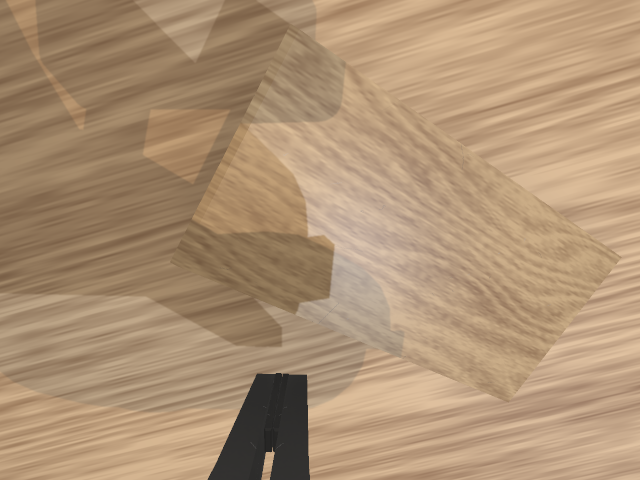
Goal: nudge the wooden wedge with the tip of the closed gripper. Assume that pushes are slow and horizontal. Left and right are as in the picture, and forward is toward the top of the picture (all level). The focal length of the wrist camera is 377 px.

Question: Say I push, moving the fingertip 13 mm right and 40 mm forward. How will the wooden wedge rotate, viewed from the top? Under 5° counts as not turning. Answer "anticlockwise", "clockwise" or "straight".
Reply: clockwise
